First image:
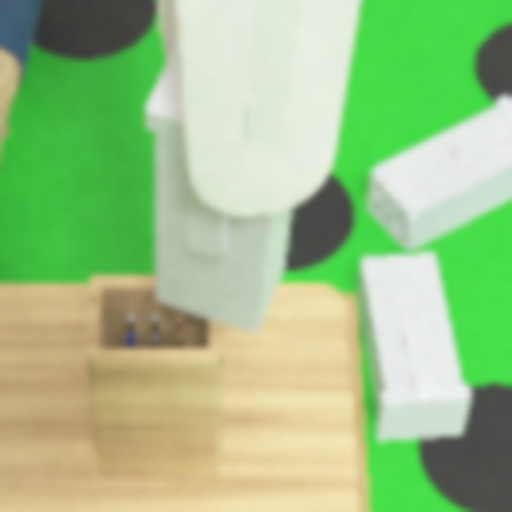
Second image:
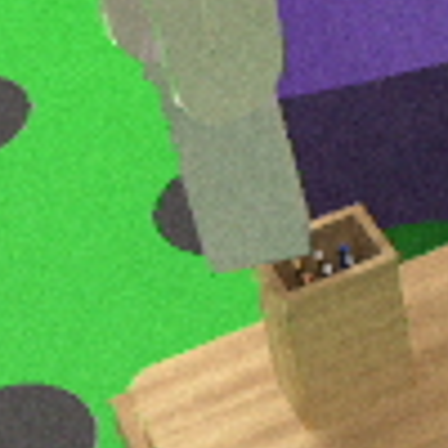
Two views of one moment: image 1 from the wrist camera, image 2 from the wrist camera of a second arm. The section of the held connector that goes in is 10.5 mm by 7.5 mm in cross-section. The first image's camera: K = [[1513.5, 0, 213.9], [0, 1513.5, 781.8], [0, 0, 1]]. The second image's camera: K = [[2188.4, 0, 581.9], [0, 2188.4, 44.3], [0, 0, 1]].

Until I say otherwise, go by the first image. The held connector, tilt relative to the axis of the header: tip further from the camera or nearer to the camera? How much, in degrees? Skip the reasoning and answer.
Further, 8.1 degrees
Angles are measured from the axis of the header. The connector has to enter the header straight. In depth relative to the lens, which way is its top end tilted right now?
Toward the lens
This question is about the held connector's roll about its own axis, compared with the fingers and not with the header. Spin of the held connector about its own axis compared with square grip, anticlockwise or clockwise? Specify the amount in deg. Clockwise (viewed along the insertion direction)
Clockwise, 28.8 degrees
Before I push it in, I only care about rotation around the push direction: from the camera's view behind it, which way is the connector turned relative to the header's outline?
Clockwise
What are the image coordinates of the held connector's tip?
(219, 287)
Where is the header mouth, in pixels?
(154, 317)
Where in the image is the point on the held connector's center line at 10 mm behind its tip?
(223, 223)
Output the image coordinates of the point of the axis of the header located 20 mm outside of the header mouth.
(148, 160)
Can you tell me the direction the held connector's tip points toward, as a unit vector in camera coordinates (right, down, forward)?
[-0.04, 0.28, 0.96]
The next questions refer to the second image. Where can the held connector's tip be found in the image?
(260, 246)
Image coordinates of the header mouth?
(321, 251)
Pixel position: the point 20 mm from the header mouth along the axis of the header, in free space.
(294, 106)
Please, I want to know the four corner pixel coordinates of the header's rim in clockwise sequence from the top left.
(260, 249), (353, 213), (383, 254), (288, 292)
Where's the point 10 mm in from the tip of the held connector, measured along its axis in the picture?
(238, 168)
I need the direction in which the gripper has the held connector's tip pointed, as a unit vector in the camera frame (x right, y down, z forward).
[0.16, 0.85, 0.50]
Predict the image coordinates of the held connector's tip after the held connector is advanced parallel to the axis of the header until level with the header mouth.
(266, 274)
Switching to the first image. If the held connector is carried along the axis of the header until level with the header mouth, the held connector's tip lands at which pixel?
(219, 316)
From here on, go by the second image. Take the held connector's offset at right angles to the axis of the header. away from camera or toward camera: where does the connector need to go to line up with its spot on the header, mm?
away from camera, 1.8 mm
